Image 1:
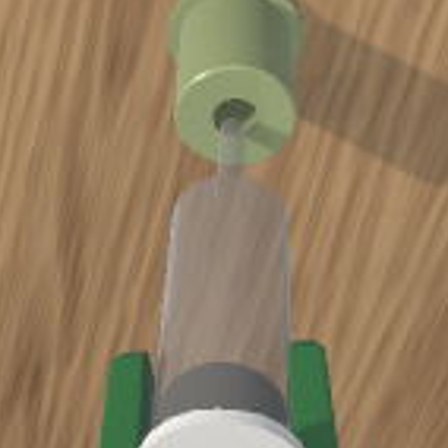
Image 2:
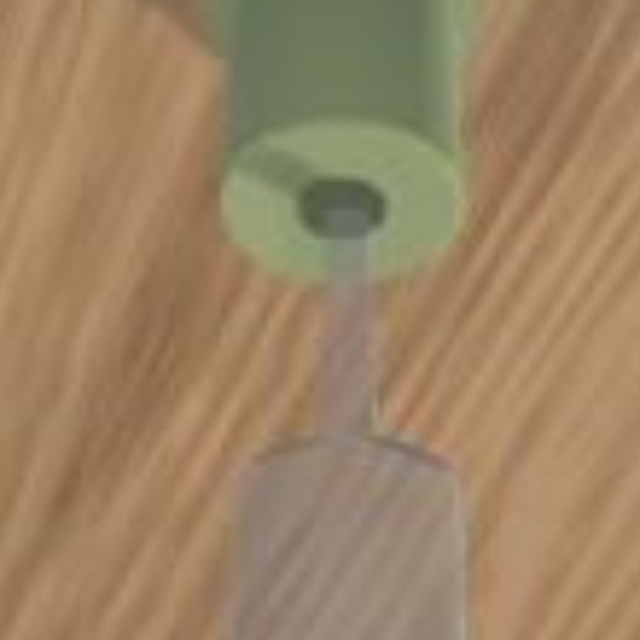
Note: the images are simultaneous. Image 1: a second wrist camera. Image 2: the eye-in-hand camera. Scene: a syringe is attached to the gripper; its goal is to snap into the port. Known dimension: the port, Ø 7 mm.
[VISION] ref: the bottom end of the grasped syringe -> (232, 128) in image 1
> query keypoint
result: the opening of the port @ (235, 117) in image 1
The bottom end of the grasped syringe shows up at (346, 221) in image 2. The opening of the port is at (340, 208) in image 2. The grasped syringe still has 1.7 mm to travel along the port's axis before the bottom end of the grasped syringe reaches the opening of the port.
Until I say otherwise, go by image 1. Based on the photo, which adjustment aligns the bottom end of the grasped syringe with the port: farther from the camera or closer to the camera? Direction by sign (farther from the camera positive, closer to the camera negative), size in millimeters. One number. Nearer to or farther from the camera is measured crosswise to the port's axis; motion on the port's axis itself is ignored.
-0.5
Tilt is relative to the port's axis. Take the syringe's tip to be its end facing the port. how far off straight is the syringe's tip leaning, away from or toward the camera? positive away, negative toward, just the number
+7°
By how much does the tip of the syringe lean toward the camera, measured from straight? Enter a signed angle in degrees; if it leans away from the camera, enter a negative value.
-7°
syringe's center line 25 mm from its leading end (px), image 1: (229, 240)
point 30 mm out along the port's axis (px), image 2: (339, 566)
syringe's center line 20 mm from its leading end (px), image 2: (346, 470)
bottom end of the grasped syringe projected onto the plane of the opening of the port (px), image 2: (346, 203)
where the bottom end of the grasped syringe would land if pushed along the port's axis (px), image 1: (232, 120)
